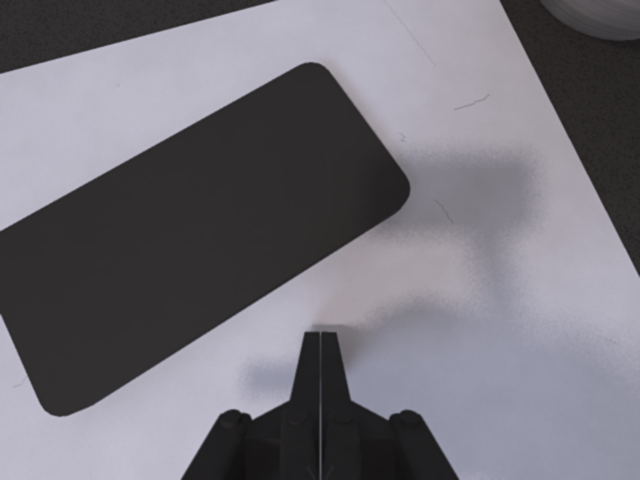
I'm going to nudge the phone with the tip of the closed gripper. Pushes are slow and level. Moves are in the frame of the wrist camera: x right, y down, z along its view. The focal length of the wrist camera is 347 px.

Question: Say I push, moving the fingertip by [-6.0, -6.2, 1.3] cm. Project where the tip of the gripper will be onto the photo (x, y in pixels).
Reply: [176, 197]

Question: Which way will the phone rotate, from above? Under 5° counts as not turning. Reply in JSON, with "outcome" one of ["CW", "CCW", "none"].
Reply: {"outcome": "none"}
